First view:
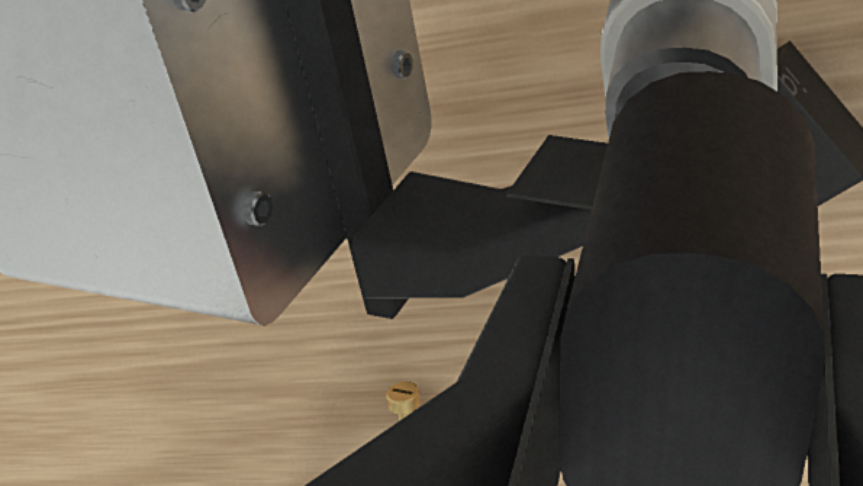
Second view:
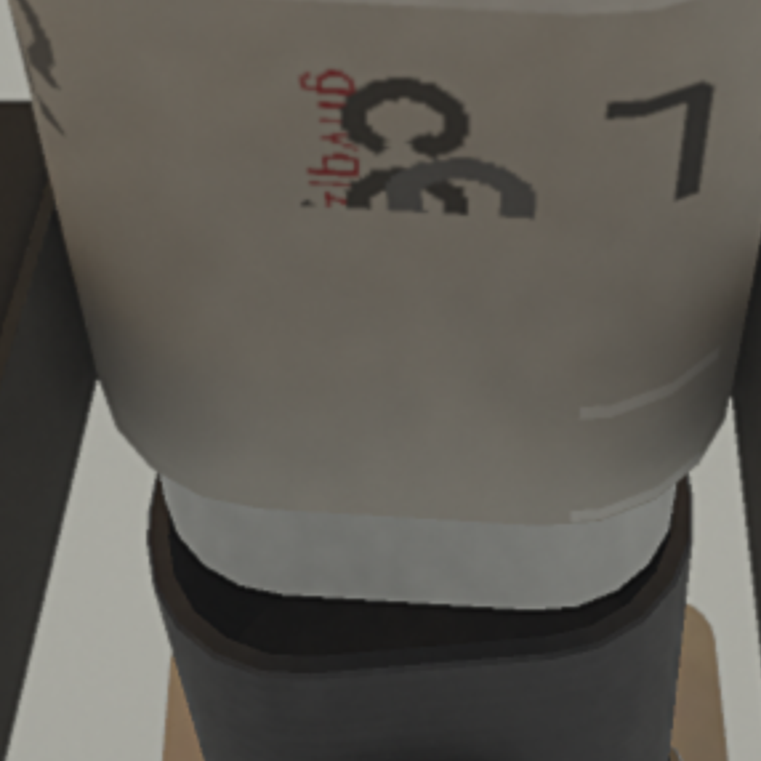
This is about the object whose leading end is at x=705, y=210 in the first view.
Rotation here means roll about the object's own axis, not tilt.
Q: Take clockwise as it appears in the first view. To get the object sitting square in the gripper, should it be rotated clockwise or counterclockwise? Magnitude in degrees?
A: Counterclockwise, 3°

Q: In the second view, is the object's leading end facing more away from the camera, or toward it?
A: Toward

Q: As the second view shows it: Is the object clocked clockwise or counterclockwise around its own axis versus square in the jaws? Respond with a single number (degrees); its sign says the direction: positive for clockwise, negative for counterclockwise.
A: -3
